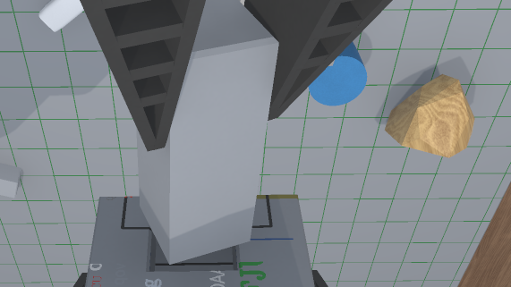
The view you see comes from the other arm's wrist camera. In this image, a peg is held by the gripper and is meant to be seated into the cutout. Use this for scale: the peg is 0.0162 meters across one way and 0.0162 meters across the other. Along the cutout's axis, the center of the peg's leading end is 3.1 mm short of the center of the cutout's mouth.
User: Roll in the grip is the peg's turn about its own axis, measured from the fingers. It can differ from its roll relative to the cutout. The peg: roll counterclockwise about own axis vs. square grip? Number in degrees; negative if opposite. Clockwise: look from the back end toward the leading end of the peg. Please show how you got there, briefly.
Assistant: Across its leading end, its midline runs from (157, 235) to (228, 216)
Square in the fingers, that would run from (157, 235) to (228, 215)
So it's rolled about 0°
Final answer: 0
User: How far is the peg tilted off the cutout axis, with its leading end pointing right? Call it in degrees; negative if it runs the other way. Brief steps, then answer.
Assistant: Leading end at (193, 225)
30 mm back along its center line: (199, 93)
If it were straight, that would be at (190, 89)
The difference has a component of 8.8 px right
At about 6.34 px/mm, that's 8.8 / 6.34 = 1.4 mm
Its back end leans asin(1.4 / 30) = 3° that way, so its leading end points left
Final answer: -3
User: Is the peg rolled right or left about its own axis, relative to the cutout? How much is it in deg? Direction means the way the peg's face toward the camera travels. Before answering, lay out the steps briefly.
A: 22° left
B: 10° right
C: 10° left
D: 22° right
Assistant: Across its leading end, its midline runs from (157, 235) to (228, 216)
Matched to the cutout, that would run from (155, 224) to (231, 226)
So it's rolled about 22° right
Final answer: D
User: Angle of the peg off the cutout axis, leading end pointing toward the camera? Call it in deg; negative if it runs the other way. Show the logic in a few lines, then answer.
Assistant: If it were straight, the peg would be seen about 46° from end-on
It's seen about 44° from end-on
Its back end leans 46 - 44 = 2° toward the camera, so its leading end points away from the camera
Final answer: -2
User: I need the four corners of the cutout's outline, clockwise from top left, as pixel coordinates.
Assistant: (153, 209), (233, 208), (237, 268), (149, 269)
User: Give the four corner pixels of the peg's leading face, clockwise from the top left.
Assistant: (144, 209), (213, 191), (244, 242), (171, 263)
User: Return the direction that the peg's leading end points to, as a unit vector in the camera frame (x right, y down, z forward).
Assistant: [-0.04, 0.68, 0.74]
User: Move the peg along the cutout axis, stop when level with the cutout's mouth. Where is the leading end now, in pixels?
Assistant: (193, 236)
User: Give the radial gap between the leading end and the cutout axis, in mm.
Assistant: 0.2 mm
